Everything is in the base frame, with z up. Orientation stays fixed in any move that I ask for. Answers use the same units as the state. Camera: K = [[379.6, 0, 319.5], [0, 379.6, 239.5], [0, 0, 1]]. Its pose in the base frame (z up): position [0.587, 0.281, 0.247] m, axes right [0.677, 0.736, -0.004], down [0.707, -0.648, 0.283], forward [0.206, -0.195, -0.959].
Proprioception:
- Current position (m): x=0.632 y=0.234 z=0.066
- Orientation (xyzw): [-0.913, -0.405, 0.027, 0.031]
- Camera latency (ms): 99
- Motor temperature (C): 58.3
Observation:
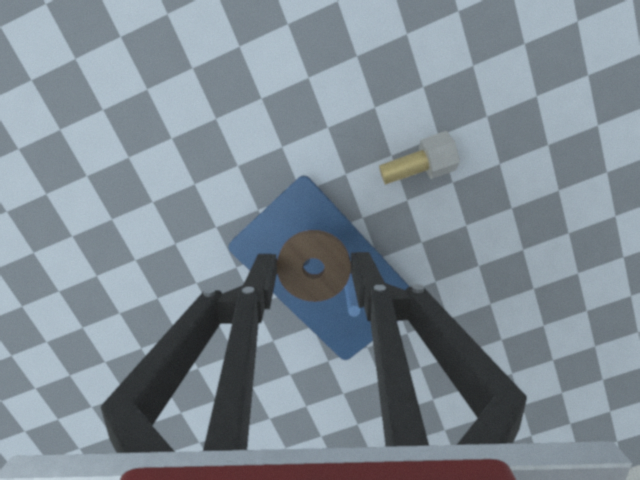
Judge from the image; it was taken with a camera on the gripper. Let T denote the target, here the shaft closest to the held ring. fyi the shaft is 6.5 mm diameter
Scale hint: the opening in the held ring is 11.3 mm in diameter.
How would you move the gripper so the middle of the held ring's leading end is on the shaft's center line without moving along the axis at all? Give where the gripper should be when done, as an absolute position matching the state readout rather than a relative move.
x=0.628 y=0.230 z=0.066
